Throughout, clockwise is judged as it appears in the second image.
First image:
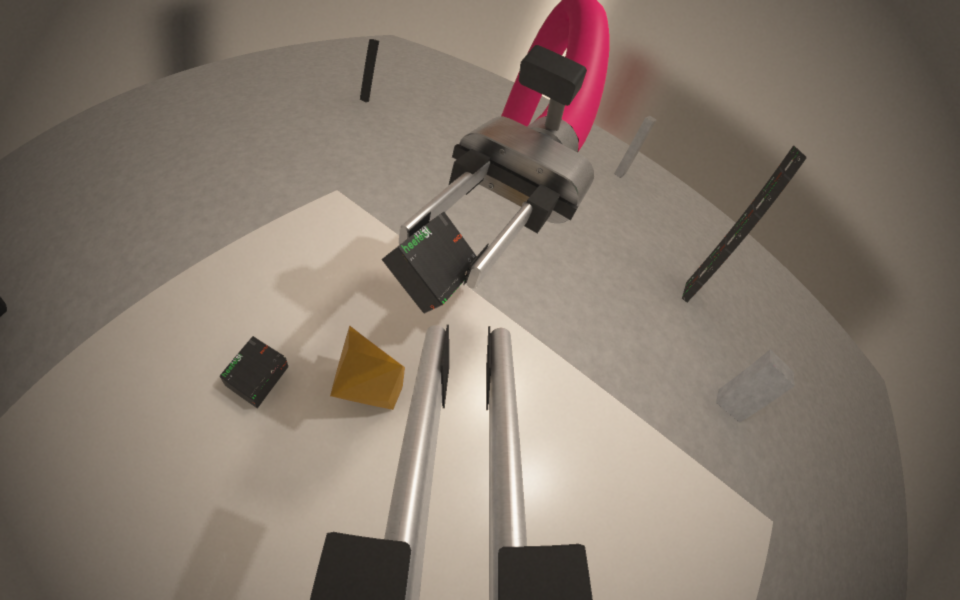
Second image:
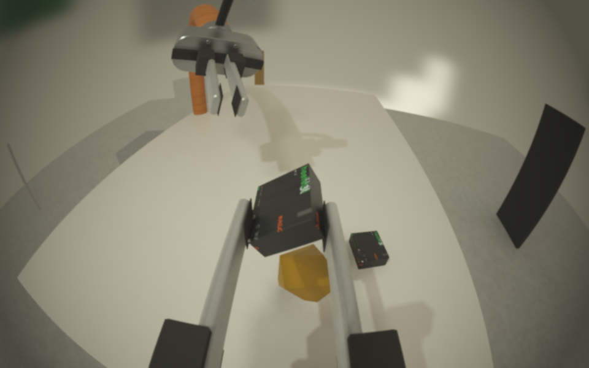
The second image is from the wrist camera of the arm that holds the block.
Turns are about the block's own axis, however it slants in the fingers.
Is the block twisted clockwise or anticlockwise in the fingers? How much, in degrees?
31° anticlockwise
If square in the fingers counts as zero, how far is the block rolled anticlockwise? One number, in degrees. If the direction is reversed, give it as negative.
31
